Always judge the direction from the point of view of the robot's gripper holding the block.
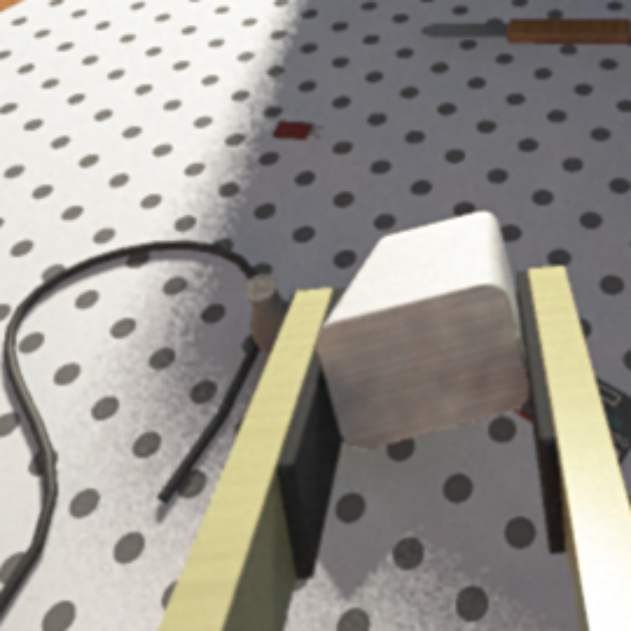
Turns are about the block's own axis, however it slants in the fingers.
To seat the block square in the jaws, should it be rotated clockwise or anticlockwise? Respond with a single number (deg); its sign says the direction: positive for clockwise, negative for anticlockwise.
9

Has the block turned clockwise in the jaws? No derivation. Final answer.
No
